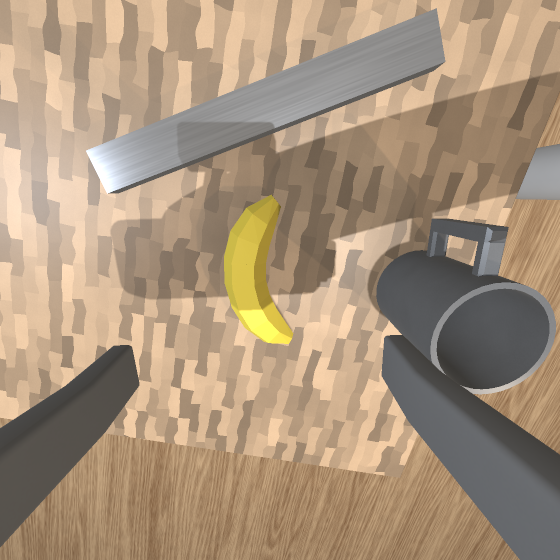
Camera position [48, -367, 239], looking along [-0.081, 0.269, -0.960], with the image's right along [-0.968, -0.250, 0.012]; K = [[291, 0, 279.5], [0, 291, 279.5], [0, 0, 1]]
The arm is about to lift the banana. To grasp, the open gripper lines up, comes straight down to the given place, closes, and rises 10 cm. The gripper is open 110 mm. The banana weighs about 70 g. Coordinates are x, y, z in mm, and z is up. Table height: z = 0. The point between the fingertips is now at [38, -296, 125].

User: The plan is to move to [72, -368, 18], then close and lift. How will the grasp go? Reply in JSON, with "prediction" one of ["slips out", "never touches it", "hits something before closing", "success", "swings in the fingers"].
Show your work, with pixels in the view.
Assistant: Open fingertips: [168, 187] and [320, 182]
Their height above the table: 18 mm
Way in: clear.
Between the pads: nothing. They close 6 mm to the side of it.
Answer: {"prediction": "never touches it"}

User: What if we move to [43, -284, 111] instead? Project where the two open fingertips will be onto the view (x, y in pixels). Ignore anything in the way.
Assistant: [136, 368] and [356, 360]

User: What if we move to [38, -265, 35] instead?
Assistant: [185, 333] and [328, 328]
